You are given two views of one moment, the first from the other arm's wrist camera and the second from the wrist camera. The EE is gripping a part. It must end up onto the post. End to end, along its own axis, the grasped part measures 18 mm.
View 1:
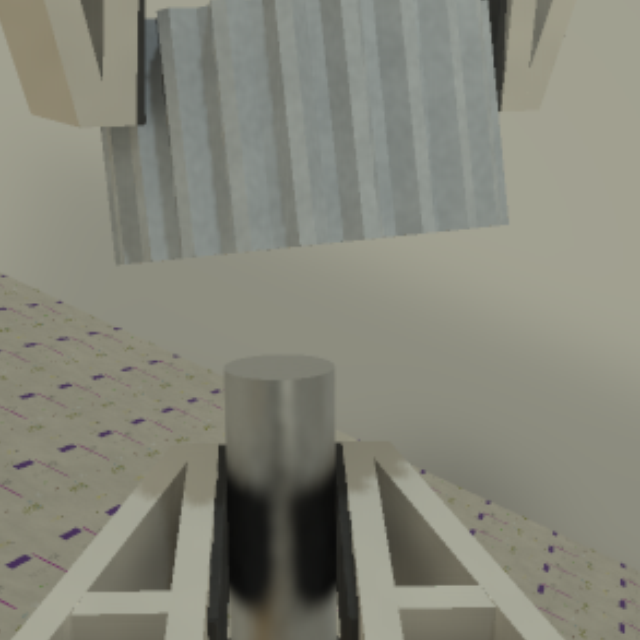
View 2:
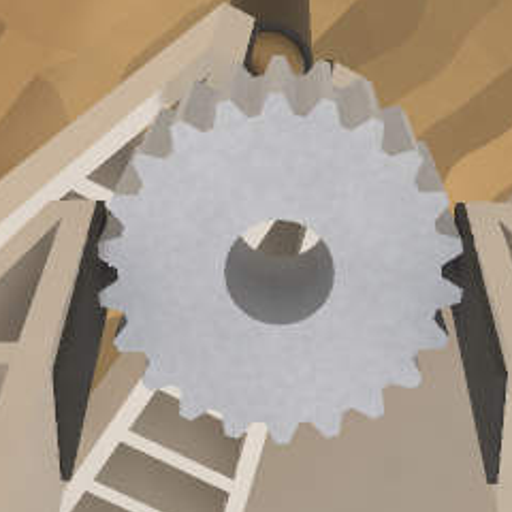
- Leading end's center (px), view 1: [311, 245]
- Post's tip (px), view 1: [279, 366]
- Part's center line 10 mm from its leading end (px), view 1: [299, 121]
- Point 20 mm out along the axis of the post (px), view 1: [275, 124]
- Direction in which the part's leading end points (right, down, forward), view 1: [0.10, 0.99, 0.05]
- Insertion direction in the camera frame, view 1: [0.02, 0.98, 0.19]
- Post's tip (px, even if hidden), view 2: [264, 147]
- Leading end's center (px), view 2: [281, 211]
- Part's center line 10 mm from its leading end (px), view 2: [280, 244]
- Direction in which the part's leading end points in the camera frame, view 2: [0.02, -0.19, 0.98]
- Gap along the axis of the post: 10.3 mm
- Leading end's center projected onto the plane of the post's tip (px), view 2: [281, 168]
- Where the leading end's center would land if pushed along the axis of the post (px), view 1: [313, 369]

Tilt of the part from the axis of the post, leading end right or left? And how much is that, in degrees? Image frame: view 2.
Right, 0.6°

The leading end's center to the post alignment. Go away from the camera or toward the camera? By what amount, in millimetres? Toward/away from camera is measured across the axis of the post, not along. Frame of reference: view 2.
Toward, 2.4 mm

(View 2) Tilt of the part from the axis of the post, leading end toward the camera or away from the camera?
Away

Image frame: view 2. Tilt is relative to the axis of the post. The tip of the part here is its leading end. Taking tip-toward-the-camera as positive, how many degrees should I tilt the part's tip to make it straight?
9.5 degrees

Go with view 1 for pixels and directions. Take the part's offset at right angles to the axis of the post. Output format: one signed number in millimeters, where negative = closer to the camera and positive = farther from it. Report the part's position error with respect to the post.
-1.1

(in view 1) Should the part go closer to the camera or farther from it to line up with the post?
Farther

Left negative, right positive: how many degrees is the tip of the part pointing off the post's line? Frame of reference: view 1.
5.1°
